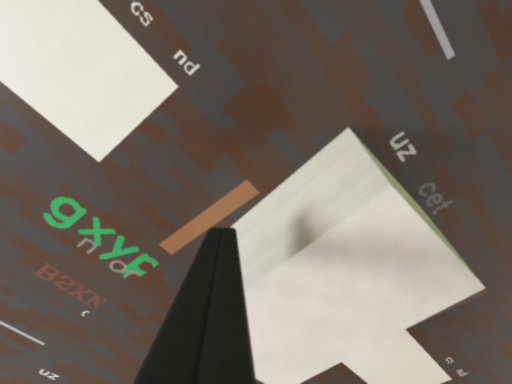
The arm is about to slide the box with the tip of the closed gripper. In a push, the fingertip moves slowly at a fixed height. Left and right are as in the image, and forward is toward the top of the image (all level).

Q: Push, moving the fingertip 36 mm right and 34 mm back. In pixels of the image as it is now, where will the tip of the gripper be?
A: [302, 287]

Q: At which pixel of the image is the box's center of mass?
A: [313, 268]

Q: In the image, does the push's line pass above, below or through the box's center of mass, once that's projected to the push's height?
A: Through it

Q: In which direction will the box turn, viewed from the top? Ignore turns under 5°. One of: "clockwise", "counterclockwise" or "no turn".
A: no turn

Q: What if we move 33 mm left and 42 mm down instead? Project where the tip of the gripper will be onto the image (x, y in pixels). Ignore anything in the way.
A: [167, 181]

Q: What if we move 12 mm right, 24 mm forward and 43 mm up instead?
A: [251, 261]

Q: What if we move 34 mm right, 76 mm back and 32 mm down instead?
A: [287, 293]

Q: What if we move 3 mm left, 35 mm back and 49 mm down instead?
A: [227, 225]

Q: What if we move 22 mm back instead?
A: [225, 268]

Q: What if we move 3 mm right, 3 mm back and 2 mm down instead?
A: [230, 232]
